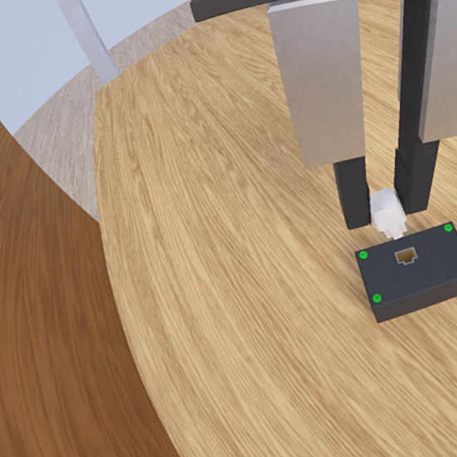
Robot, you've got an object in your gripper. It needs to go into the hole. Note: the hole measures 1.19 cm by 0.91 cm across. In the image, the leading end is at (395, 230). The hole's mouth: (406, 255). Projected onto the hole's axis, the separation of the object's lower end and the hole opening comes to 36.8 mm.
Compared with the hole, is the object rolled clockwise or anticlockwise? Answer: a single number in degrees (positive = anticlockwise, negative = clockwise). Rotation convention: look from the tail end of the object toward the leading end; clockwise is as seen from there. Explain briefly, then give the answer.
Across its leading end, its midline runs from (386, 233) to (405, 226)
Matched to the hole, that would run from (386, 233) to (405, 226)
So it's rolled about 0°
So: 0
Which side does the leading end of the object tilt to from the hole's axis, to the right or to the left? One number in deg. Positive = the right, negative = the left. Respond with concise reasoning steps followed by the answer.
Leading end at (395, 230)
30 mm back along its center line: (382, 204)
If it were straight, that would be at (393, 199)
The difference has a component of 11.0 px to the left
At about 2.07 px/mm, that's 11.0 / 2.07 = 5.3 mm
Its tail end leans asin(5.3 / 30) = 10° that way, so its leading end points to the right
So: 10
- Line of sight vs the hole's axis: 25 deg
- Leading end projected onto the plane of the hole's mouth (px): (398, 256)
